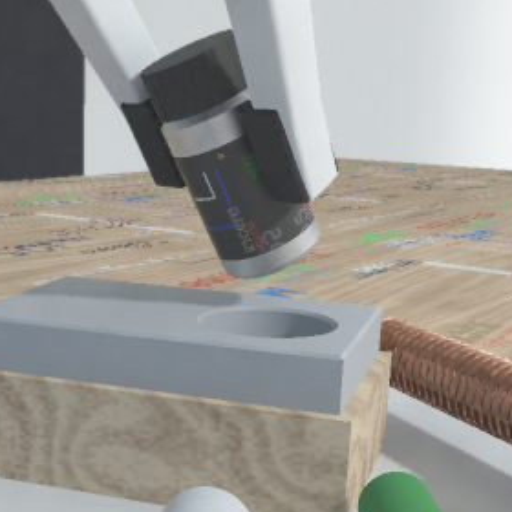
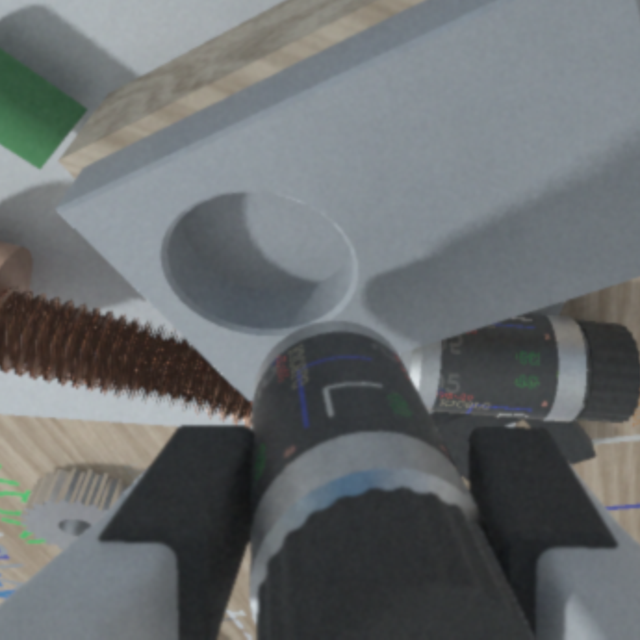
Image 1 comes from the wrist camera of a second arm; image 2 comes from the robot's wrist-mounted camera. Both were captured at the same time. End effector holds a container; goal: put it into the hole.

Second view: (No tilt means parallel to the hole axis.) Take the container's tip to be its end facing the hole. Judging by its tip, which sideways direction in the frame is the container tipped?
Left
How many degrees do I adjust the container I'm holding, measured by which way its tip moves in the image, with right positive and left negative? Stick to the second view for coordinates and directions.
6.5°
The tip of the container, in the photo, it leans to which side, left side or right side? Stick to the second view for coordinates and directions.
left
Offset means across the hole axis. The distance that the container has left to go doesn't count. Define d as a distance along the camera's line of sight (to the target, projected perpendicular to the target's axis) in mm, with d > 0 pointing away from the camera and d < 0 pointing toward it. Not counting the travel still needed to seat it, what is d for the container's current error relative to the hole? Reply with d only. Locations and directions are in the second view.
14
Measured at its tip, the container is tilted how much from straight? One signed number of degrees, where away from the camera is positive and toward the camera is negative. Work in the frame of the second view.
+26.8°
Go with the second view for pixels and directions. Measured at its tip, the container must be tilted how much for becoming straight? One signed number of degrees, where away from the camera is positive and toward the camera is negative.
-26.8°
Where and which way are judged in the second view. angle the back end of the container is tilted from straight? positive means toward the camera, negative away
+26.8°
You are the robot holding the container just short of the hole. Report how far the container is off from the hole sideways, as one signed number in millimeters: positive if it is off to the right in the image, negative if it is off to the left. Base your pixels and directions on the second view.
+15 mm
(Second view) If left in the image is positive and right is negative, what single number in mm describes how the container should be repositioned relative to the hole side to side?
+15 mm
